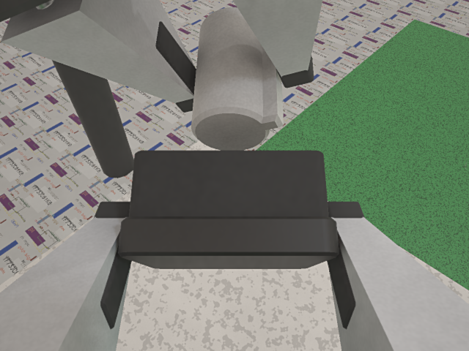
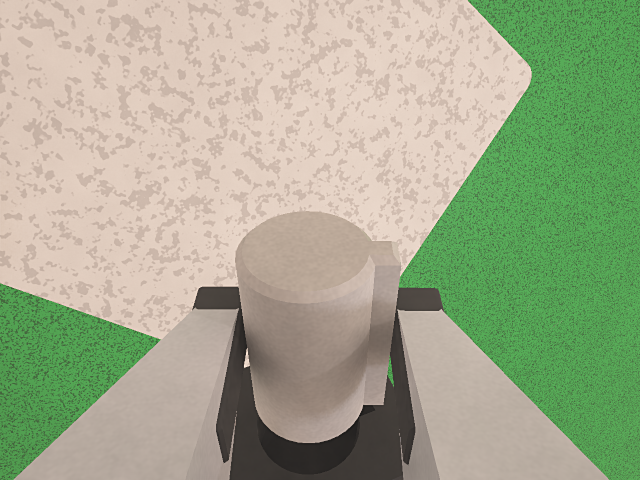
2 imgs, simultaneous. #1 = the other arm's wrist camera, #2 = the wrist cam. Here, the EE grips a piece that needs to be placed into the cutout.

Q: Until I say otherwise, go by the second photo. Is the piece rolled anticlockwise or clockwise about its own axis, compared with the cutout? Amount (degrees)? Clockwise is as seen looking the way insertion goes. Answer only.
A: clockwise, 22.8°
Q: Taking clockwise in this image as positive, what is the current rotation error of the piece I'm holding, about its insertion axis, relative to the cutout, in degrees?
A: +22.8°
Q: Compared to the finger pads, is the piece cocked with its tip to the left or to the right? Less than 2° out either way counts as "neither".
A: neither
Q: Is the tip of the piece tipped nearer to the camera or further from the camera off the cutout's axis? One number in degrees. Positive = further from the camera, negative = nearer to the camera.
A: -7.3
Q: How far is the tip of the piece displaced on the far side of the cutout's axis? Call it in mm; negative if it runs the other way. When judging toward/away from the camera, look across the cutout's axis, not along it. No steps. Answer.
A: -0.2
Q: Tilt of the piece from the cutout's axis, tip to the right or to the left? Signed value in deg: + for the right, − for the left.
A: 1.5
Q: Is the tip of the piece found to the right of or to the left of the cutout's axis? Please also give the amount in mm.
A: right, 0.1 mm
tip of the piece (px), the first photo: (230, 133)
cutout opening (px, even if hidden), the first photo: (229, 175)
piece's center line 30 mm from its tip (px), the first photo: (233, 54)
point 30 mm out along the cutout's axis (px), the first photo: (230, 81)
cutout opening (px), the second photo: (308, 421)
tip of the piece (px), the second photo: (309, 395)
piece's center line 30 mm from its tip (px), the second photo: (306, 290)
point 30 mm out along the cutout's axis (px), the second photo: (309, 348)
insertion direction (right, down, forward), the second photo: [-0.02, 0.70, 0.71]
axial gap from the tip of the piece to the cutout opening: 12.4 mm
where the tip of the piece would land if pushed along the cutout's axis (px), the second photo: (309, 421)
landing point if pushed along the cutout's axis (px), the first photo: (230, 174)
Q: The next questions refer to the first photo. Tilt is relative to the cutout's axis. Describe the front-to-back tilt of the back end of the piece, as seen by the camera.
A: Leaning away from the camera
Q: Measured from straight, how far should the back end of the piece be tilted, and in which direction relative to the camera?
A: 7.4°, toward the camera
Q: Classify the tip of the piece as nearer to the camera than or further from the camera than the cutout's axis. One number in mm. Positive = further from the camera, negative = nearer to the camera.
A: -0.2
